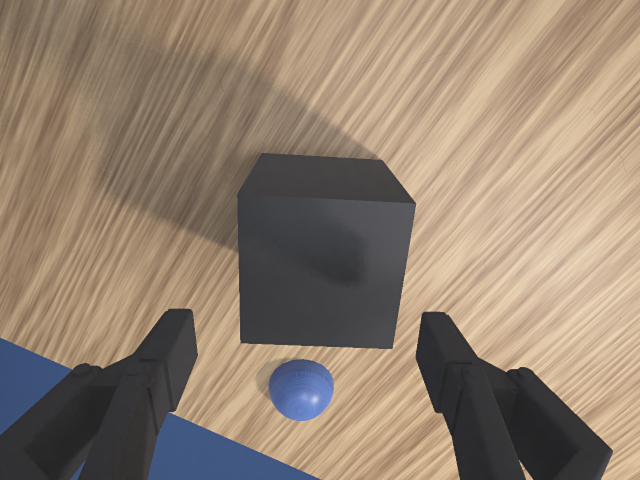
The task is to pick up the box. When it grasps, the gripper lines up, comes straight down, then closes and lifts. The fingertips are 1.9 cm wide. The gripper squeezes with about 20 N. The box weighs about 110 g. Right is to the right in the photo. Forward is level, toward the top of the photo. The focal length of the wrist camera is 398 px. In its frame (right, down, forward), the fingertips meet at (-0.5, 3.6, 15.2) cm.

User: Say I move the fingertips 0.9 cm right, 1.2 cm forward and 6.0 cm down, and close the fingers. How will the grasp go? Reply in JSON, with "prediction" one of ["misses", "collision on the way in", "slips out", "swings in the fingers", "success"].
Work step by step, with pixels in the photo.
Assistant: Open fingertips: (241, 241) and (408, 244)
Their height above the table: 5.4 cm
Way in: clear.
The fingers overlap it by 3.1 cm from their tips.
Width at the pads: 7.2 cm
Once gripped, the pads press on it head-on.
Weight: about 110 g
Center of mass: (320, 240), 0.4 cm horizontally from the middle of where it's gripped
The pads can hold that.
Answer: {"prediction": "success"}

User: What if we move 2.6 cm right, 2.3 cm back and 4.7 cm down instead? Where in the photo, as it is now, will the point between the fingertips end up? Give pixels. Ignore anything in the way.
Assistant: (358, 314)

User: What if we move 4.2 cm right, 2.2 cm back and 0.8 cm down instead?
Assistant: (406, 364)

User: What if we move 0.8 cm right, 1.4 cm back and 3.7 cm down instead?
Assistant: (325, 311)

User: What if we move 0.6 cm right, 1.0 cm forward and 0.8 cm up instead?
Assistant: (323, 324)

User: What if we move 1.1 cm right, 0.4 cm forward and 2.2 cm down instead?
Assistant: (333, 294)

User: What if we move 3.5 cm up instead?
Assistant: (306, 405)

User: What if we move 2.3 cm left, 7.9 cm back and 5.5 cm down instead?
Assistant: (271, 389)
